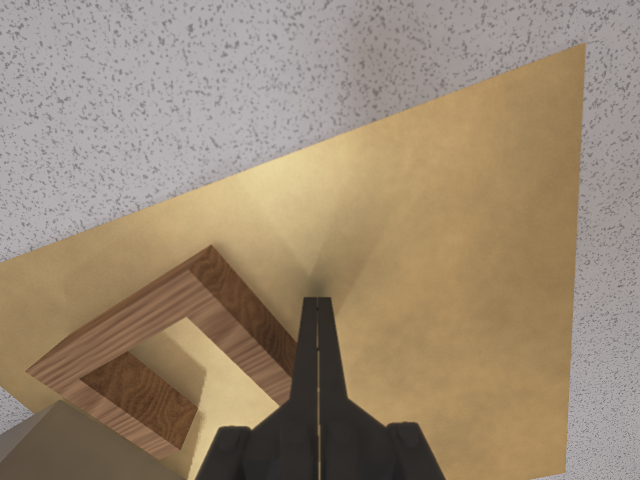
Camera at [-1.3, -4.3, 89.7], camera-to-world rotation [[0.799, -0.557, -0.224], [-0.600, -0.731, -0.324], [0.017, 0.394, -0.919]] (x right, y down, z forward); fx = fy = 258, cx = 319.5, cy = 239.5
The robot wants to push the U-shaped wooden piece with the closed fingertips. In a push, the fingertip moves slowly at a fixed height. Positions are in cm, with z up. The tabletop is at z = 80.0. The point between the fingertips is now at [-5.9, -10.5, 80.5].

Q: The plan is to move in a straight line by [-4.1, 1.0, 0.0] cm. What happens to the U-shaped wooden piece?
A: It slides, and turns clockwise by about 15° (seen from above).
